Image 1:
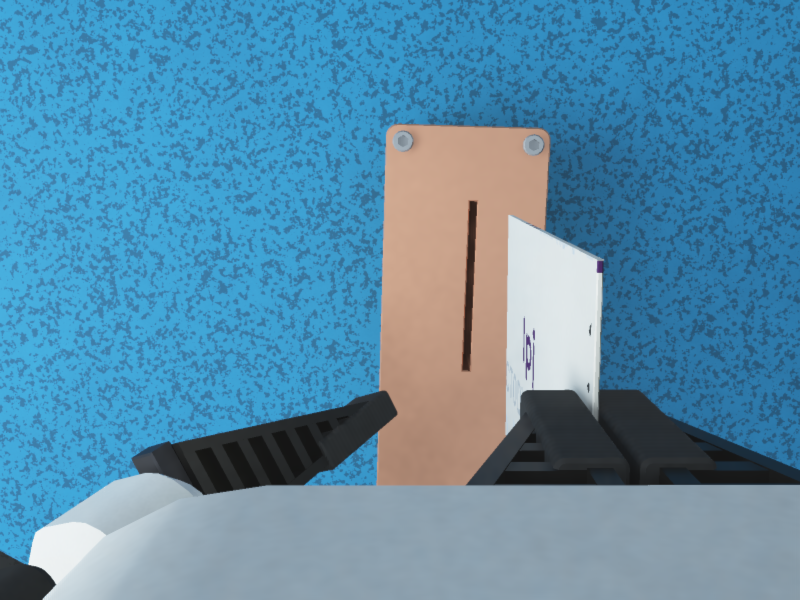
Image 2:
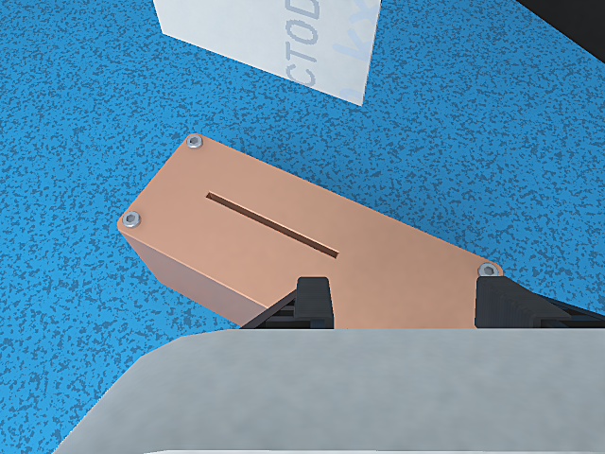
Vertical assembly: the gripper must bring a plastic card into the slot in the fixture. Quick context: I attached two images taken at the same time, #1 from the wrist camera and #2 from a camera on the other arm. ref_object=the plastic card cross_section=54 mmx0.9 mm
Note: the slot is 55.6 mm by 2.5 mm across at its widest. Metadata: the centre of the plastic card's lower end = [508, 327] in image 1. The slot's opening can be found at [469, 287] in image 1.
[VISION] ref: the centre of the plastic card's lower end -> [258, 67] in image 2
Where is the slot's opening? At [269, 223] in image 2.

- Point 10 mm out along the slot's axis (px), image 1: [471, 291]
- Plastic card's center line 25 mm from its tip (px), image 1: [525, 351]
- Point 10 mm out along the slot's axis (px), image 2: [267, 209]
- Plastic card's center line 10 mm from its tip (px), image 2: [255, 31]
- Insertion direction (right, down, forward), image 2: [0.02, 0.48, 0.88]
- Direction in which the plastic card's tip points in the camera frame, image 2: [-0.02, 0.49, 0.87]
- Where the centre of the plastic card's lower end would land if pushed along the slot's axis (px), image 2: [276, 213]
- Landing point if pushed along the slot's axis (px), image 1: [485, 288]
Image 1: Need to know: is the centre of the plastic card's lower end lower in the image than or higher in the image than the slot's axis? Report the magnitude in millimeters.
0.4 mm lower
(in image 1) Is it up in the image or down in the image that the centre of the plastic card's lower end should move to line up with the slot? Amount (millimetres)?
0.4 mm up
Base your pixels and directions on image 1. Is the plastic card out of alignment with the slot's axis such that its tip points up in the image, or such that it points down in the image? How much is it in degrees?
1° up
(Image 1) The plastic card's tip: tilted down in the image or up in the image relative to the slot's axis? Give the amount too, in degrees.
1° up
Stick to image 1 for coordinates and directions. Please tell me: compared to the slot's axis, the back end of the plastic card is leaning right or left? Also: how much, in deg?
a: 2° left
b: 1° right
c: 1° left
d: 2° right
d
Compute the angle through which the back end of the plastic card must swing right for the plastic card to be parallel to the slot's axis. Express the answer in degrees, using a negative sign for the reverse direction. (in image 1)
-2
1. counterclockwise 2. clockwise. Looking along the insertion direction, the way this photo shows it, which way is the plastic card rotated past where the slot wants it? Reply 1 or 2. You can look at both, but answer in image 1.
1
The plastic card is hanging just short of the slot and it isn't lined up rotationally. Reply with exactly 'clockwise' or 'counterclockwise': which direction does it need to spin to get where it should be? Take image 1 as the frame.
clockwise
